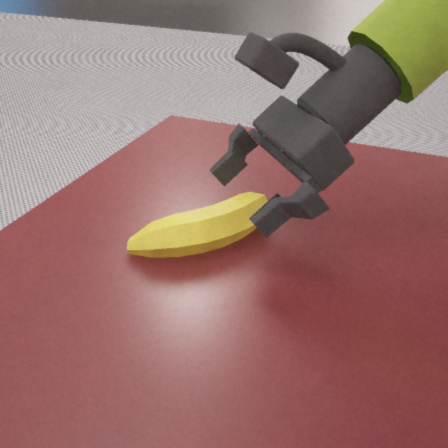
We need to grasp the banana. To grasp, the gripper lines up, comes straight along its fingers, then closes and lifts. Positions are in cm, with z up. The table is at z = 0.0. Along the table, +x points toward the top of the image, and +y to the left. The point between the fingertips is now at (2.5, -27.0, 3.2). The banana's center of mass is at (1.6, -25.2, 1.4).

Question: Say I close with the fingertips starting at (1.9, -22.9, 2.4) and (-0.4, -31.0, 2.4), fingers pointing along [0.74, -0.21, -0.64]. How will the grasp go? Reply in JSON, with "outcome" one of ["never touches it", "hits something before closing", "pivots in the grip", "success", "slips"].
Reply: {"outcome": "hits something before closing"}
